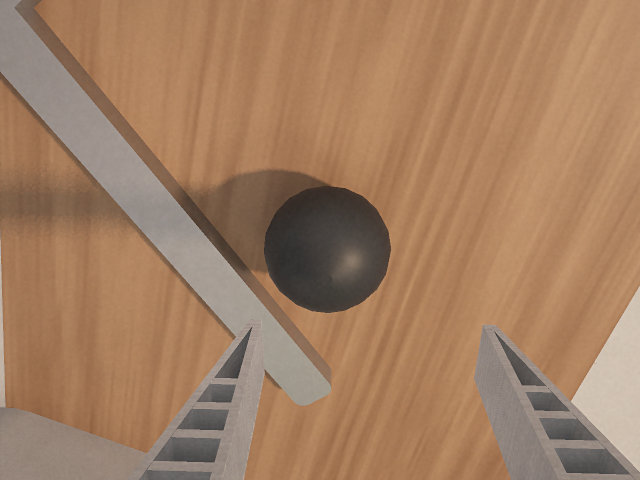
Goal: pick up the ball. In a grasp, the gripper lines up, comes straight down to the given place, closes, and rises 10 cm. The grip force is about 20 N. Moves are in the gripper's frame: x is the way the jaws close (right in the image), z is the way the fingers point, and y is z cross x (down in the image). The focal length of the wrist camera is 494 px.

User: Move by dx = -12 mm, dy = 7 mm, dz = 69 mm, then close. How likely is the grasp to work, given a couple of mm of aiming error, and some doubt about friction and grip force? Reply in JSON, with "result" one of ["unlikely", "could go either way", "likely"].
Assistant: {"result": "likely"}

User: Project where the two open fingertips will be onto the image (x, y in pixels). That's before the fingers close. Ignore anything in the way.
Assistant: (257, 253) and (398, 255)

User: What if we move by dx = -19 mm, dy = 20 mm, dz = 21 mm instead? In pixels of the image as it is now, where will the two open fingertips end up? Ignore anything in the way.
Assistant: (215, 356) and (391, 360)

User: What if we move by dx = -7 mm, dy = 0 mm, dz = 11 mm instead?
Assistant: (245, 323) and (444, 327)

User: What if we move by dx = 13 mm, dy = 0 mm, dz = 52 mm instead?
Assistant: (319, 257) and (476, 260)

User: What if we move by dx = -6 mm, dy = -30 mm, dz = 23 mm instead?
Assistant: (247, 207) and (448, 210)

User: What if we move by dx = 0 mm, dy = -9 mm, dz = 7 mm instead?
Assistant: (265, 301) and (476, 305)

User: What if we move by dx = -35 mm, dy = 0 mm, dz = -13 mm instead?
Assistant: (109, 377) and (342, 382)

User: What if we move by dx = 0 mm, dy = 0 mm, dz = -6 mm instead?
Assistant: (260, 361) and (484, 366)

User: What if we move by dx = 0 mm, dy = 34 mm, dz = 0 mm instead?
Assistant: (268, 444) and (461, 450)
